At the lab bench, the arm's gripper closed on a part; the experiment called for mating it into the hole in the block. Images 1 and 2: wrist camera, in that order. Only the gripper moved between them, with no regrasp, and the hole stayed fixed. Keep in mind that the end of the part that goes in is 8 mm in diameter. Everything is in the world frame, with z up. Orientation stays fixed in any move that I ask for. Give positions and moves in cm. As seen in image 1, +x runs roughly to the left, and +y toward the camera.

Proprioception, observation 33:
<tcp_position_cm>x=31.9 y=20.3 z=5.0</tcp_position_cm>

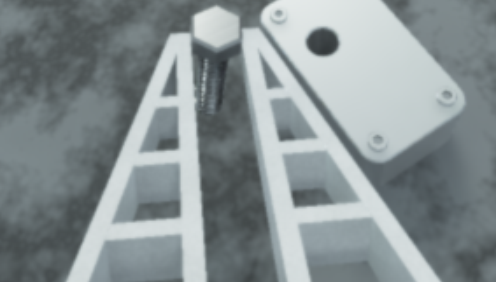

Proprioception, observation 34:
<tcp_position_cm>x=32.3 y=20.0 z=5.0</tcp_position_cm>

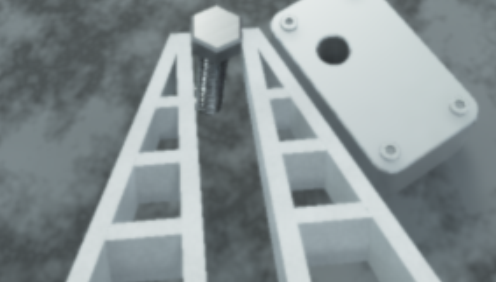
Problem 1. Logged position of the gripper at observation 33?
x=31.9 y=20.3 z=5.0
